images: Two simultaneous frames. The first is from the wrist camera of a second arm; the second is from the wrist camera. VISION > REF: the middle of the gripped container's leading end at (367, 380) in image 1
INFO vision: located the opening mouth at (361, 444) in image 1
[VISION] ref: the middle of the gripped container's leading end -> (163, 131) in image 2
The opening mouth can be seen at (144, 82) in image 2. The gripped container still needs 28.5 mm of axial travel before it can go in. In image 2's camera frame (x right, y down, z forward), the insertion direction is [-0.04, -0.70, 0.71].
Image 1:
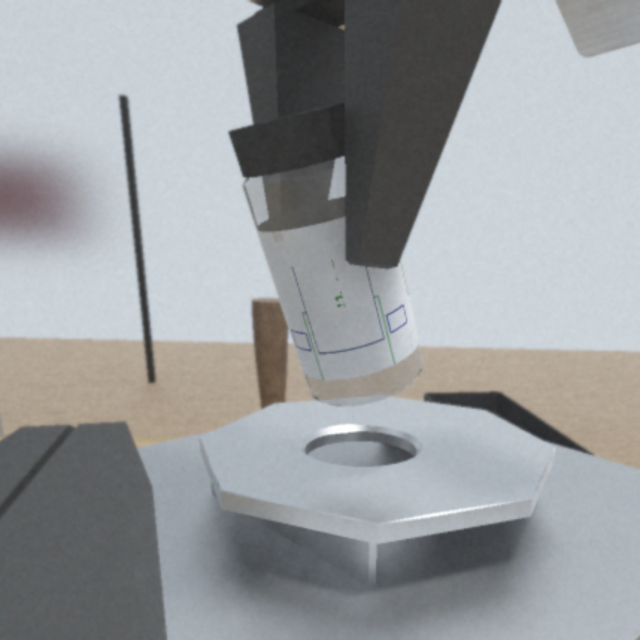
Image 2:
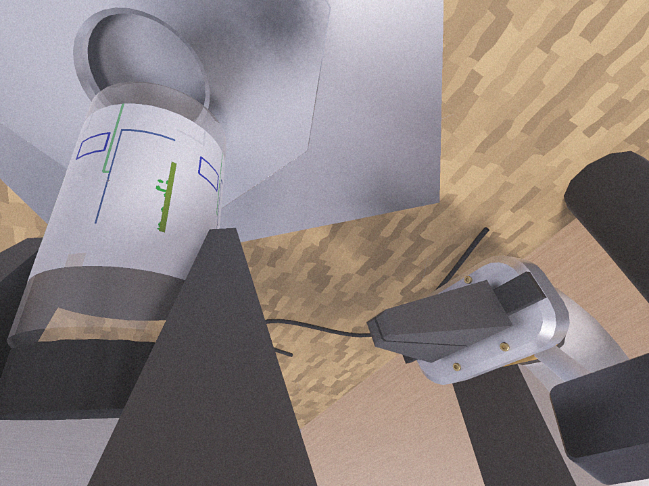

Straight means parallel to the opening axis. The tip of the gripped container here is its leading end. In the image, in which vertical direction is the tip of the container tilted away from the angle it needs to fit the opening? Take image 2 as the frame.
Up
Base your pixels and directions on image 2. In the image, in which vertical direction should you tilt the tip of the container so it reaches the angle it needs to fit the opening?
Down
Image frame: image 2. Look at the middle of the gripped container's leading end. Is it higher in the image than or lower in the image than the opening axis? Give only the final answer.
lower
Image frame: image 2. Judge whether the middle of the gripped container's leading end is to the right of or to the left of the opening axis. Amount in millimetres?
right, 13.0 mm
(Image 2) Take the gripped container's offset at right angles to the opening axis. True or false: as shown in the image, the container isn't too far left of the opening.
True
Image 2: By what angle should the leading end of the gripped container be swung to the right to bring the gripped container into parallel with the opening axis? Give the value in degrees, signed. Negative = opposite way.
0.9
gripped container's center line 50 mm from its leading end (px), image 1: (328, 235)
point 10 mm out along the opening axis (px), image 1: (361, 419)
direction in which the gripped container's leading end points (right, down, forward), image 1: [0.21, 0.84, 0.51]
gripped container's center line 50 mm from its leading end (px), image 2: (134, 272)
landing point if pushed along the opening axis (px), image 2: (183, 97)
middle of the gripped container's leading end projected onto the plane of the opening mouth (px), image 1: (366, 457)
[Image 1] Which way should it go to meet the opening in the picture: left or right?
Left
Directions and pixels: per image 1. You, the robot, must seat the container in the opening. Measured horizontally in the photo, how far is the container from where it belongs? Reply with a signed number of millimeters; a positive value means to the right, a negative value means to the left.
+1.8 mm
